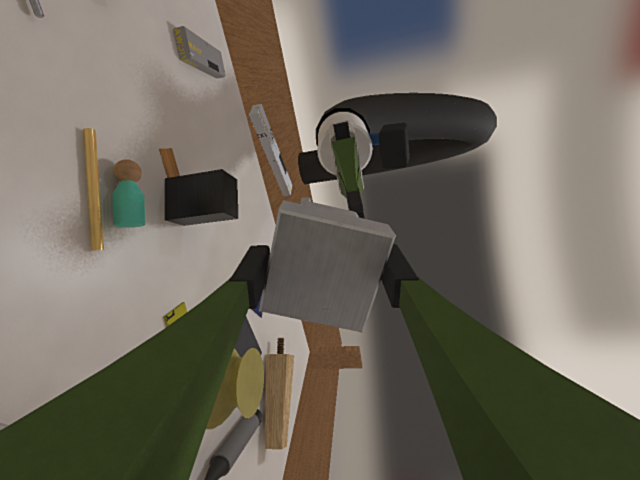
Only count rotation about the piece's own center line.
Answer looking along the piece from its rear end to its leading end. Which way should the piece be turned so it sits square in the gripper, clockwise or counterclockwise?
Counterclockwise
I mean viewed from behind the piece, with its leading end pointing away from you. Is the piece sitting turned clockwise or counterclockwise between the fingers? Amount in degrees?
14 deg clockwise
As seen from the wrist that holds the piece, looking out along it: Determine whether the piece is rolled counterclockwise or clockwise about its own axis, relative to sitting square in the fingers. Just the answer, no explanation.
Clockwise
